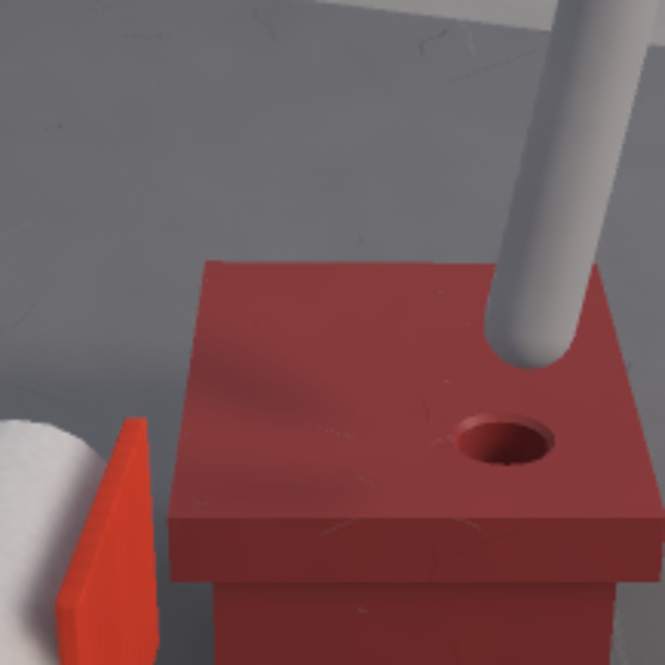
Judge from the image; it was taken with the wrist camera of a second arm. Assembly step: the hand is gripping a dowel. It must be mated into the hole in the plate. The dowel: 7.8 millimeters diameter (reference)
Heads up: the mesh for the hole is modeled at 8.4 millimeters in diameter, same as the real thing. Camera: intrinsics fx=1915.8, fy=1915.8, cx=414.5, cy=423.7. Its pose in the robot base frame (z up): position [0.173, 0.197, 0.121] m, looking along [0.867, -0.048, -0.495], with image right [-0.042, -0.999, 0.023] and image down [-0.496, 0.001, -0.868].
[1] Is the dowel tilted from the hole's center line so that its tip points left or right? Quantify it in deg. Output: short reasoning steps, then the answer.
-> Tip at [519, 365]
20 mm back along its center line: [574, 139]
If it were straight, that would be at [531, 145]
The difference has a component of 42.8 px right
At about 12.36 px/mm, that's 42.8 / 12.36 = 3.5 mm
Its back end leans asin(3.5 / 20) = 10° that way, so its tip points left
So: 10 degrees left
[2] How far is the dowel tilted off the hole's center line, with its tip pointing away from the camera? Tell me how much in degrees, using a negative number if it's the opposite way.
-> -10
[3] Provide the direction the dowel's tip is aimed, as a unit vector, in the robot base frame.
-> [-0.15, 0.19, -0.97]
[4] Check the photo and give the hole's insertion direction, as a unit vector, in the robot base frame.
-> [0.00, 0.00, -1.00]
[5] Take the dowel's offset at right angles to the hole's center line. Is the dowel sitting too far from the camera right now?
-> No
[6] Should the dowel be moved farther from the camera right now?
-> Yes
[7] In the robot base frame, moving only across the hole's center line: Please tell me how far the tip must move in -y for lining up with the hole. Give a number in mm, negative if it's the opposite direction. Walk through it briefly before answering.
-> Move right ≈ -1.1 mm, along [-0.11, -0.99, 0.00]
Move away from the camera ≈ 9.2 mm, along [0.99, -0.11, 0.00]
y: -1.1 × -0.99 + 9.2 × -0.11 = 0.1 mm
So: -0.1
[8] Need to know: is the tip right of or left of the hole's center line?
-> Right
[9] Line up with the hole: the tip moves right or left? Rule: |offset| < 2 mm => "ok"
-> ok
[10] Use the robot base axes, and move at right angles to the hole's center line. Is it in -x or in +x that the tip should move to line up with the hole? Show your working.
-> Move right ≈ -1.1 mm, along [-0.11, -0.99, 0.00]
Move away from the camera ≈ 9.2 mm, along [0.99, -0.11, 0.00]
x: -1.1 × -0.11 + 9.2 × 0.99 = 9.2 mm
So: +x
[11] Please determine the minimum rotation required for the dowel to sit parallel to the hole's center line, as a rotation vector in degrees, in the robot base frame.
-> [-11, -8, 0]
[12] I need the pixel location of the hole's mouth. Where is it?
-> [503, 438]
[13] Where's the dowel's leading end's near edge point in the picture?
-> [519, 372]
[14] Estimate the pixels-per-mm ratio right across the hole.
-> 10.8
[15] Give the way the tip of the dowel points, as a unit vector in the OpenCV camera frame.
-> [-0.21, 0.92, 0.34]
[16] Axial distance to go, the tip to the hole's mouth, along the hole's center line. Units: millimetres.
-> 12.6 mm
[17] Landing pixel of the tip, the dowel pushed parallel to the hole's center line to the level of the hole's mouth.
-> [512, 490]
